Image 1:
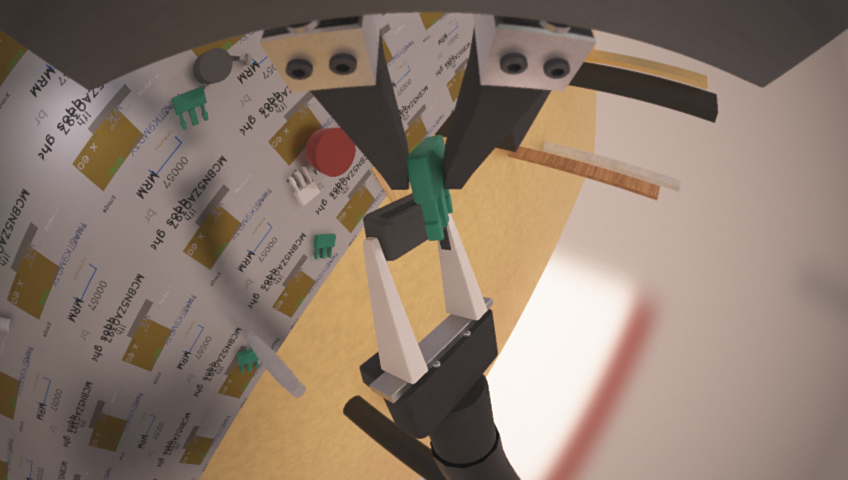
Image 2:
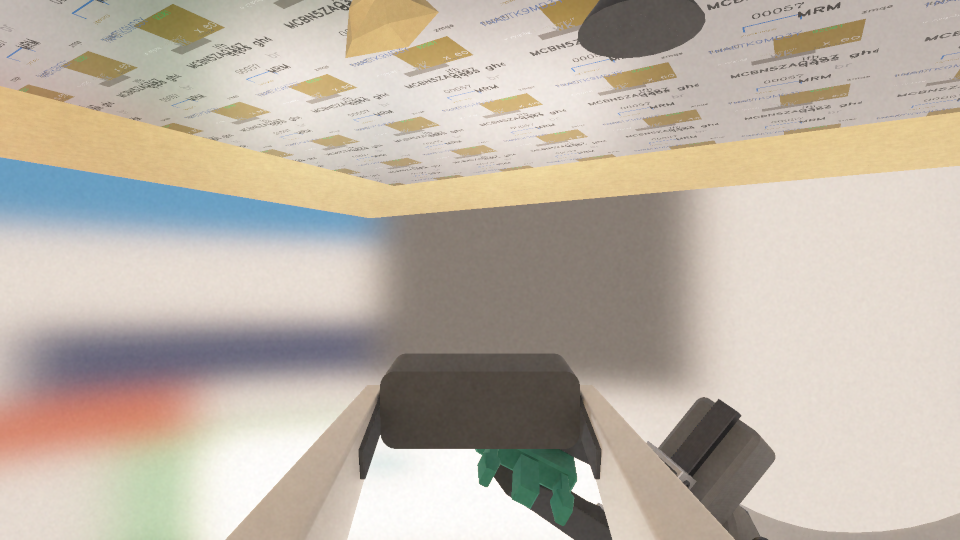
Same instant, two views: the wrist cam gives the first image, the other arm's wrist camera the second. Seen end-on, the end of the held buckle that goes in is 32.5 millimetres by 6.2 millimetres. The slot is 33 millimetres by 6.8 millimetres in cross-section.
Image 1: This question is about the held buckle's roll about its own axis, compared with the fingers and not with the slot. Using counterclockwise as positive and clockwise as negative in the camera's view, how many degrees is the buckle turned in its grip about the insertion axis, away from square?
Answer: -13°
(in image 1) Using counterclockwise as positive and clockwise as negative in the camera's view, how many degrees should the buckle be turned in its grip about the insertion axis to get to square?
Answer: +13°
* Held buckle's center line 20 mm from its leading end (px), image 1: (433, 183)
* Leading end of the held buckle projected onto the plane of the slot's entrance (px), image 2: (525, 498)
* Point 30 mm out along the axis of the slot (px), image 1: (398, 152)
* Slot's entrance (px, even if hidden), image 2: (494, 393)
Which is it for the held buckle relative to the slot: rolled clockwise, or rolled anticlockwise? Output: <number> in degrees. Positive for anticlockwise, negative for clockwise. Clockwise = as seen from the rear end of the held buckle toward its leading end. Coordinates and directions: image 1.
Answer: 26
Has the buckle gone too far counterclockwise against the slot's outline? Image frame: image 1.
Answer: Yes
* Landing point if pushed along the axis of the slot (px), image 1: (442, 226)
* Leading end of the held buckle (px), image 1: (441, 224)
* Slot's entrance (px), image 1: (404, 206)
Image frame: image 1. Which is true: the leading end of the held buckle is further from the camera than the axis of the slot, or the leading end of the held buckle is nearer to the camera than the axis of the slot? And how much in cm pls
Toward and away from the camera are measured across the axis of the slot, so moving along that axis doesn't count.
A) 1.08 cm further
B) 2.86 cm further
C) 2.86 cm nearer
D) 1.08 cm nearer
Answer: C
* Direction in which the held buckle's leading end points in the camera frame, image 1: [0.20, 0.86, 0.46]
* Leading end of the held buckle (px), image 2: (525, 497)
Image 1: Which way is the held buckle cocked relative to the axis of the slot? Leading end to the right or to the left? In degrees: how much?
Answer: 8 degrees right
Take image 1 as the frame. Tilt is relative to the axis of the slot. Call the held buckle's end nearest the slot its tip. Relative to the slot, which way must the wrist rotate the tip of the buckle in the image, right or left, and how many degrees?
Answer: Left, 8 degrees
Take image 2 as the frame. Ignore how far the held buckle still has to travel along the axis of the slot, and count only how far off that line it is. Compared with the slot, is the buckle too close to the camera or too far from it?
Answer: Too far
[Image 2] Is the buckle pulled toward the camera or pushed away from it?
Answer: pushed
